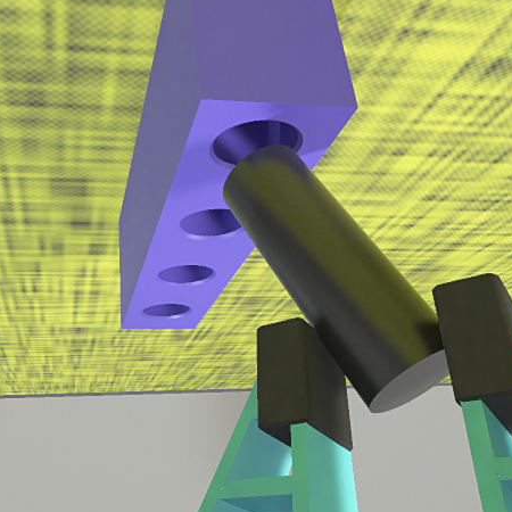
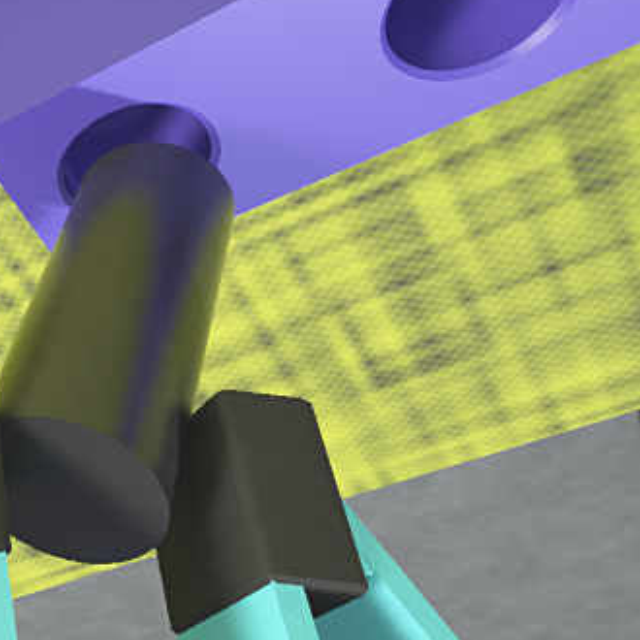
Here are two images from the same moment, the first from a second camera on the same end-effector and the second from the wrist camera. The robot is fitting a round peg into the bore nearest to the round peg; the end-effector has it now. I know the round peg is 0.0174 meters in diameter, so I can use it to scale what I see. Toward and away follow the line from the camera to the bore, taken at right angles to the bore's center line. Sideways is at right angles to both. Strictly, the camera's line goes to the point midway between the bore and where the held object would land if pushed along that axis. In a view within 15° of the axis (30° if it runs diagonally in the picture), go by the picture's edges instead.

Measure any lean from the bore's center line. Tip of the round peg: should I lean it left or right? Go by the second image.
Left.
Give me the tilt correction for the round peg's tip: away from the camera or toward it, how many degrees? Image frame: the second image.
Toward the camera, 17°
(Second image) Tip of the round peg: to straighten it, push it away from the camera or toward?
Toward
